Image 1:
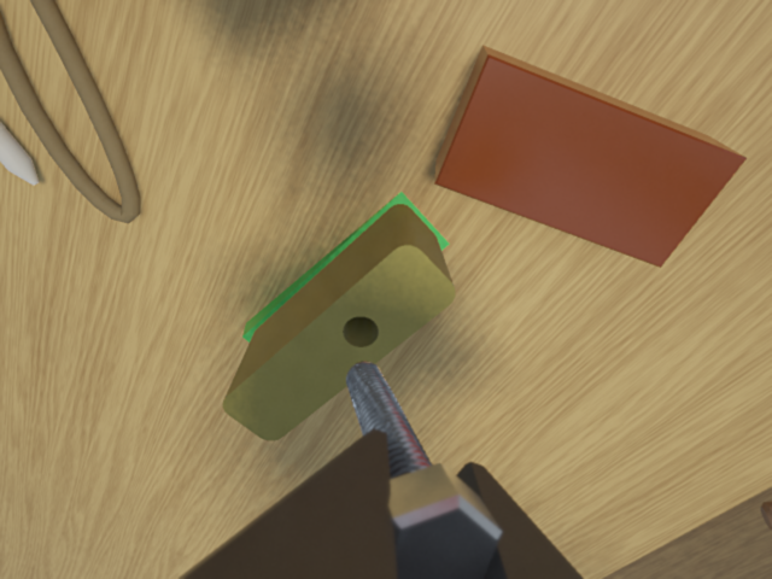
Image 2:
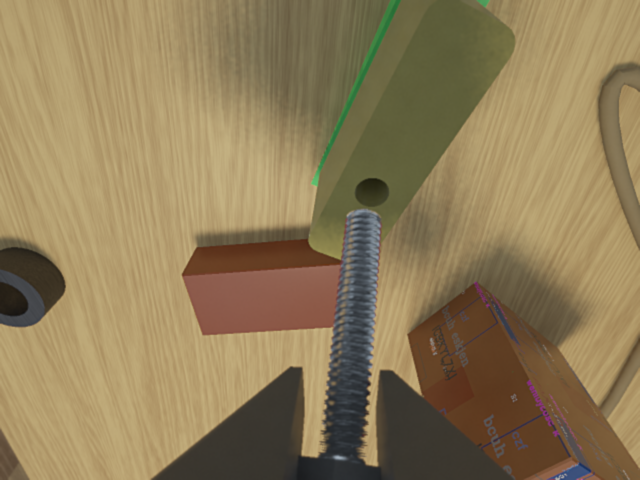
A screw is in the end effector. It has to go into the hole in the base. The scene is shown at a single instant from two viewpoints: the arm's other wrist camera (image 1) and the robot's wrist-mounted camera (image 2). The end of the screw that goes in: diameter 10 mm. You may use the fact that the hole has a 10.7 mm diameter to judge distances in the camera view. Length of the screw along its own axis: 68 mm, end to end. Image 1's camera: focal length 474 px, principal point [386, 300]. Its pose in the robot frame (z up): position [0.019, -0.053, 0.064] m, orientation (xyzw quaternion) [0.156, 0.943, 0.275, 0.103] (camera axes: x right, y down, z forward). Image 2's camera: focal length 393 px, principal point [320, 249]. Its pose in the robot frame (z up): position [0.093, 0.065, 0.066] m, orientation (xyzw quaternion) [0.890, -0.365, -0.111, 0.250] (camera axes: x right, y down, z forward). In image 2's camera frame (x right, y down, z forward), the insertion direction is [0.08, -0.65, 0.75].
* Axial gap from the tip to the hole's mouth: 17.7 mm
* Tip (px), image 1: [363, 377]
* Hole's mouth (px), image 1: [360, 332]
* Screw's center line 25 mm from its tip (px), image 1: [381, 418]
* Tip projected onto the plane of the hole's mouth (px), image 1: [365, 342]

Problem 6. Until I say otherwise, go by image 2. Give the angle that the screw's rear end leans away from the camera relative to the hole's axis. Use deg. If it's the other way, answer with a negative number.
17.5

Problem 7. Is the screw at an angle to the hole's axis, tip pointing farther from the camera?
No
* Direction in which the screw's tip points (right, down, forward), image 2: [0.13, -0.85, 0.51]
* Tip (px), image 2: [363, 219]
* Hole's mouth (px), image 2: [371, 192]
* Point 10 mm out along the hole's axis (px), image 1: [359, 350]
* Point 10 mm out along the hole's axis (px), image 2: [372, 211]

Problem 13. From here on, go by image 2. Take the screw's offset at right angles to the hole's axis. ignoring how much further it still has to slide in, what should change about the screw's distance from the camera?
make it farther

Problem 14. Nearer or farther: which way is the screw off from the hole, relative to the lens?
Nearer

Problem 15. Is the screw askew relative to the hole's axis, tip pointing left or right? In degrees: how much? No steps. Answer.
4.7 degrees right

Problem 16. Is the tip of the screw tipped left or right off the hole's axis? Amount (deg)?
4.7 degrees right
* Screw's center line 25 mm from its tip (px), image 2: [356, 303]
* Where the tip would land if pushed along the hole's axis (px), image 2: [363, 184]
